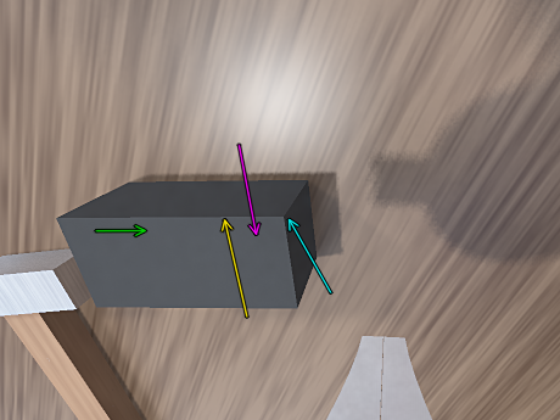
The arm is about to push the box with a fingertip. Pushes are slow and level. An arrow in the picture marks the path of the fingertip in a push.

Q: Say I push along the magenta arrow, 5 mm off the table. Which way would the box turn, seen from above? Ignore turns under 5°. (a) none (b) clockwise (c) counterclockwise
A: b

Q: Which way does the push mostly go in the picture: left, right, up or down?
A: down
